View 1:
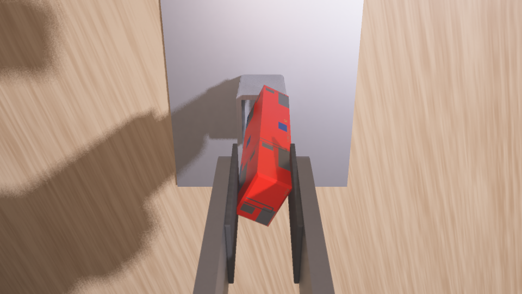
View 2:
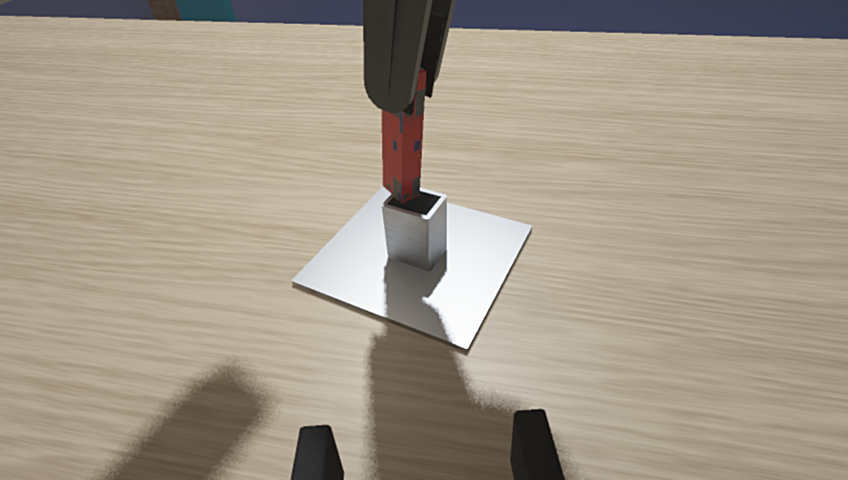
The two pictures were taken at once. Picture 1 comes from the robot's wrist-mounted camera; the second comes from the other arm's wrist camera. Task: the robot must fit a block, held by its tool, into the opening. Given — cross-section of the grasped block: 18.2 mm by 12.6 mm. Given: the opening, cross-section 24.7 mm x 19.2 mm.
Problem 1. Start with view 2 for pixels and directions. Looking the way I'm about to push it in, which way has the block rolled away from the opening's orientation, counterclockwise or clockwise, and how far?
Clockwise, 26°.
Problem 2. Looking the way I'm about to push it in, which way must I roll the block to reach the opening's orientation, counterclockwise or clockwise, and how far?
Counterclockwise, 26°.
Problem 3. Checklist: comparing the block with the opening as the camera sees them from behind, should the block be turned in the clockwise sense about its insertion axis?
No
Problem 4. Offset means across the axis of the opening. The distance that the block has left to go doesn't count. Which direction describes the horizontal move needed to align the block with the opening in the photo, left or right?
Right
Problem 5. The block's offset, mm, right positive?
-7 mm
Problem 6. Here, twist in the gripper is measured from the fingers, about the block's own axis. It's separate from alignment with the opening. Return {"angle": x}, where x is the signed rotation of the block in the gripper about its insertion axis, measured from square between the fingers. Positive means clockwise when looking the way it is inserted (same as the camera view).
{"angle": 26}
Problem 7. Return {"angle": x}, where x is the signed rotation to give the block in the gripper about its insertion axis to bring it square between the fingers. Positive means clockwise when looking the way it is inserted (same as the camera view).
{"angle": -26}
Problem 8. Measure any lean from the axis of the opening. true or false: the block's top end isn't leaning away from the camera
true
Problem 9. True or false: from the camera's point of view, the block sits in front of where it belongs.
False
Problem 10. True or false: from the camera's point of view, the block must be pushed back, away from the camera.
False
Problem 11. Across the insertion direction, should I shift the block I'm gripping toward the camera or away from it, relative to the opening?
I should shift it toward the camera.
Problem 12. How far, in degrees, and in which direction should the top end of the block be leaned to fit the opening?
5° to the left
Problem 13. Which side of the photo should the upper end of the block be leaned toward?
The left.
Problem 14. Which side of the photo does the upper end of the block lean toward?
The right.
